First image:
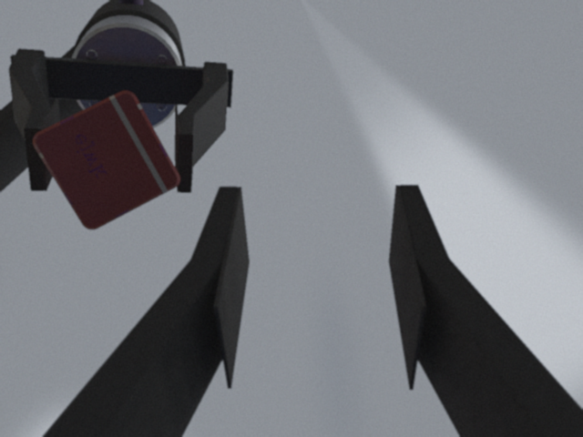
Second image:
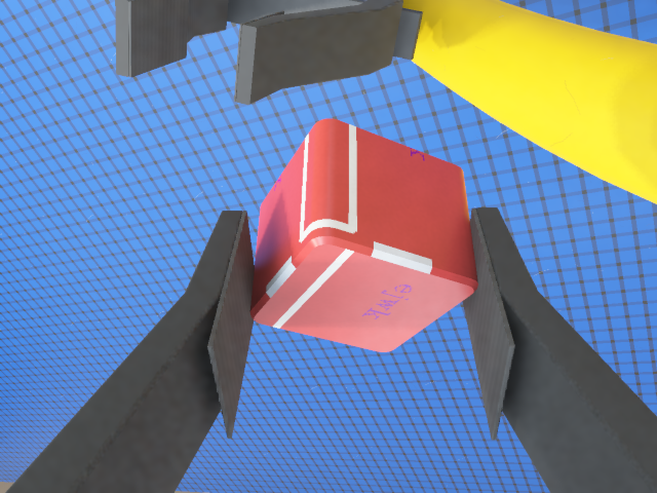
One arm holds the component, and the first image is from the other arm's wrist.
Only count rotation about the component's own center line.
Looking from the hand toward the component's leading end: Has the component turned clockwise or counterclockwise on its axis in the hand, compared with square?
clockwise
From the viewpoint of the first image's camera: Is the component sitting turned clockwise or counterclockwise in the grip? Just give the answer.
counterclockwise
